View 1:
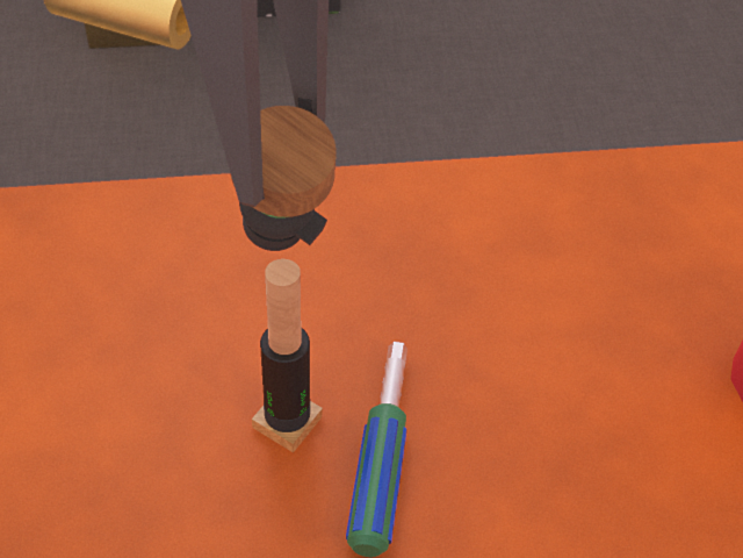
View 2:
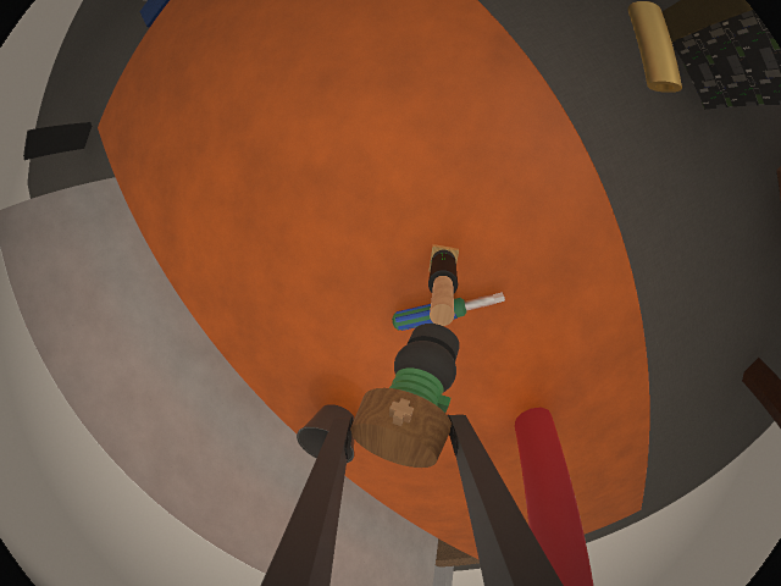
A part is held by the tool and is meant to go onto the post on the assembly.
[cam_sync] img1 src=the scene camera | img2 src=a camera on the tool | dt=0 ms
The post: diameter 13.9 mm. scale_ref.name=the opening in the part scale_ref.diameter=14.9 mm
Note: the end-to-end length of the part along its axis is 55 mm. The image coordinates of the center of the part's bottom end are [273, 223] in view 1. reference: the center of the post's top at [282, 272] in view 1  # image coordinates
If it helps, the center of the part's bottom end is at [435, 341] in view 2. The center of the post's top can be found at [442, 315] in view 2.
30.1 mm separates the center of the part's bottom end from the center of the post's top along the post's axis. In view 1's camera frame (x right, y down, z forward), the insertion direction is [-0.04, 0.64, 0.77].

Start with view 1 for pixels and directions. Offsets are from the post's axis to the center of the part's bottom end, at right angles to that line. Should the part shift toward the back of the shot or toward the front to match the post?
Toward the back
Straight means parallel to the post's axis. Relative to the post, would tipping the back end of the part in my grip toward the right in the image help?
No
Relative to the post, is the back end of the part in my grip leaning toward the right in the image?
Yes
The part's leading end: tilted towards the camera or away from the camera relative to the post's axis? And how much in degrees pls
Away, 17.0°
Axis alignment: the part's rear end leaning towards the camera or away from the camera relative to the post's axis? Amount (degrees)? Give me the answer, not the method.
Towards, 17.0°
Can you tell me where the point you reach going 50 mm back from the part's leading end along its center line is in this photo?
[285, 156]
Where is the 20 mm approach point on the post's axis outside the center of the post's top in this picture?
[281, 238]
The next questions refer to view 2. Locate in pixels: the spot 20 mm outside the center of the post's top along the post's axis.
[441, 333]
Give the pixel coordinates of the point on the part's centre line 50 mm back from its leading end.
[397, 436]
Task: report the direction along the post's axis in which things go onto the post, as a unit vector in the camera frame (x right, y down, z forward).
[0.18, -0.39, 0.90]
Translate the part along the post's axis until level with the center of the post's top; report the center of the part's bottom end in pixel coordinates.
[437, 312]
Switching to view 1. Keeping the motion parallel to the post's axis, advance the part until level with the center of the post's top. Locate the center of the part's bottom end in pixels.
[276, 275]
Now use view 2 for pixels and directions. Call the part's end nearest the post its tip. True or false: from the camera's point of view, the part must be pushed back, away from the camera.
True
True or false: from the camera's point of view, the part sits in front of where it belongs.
True
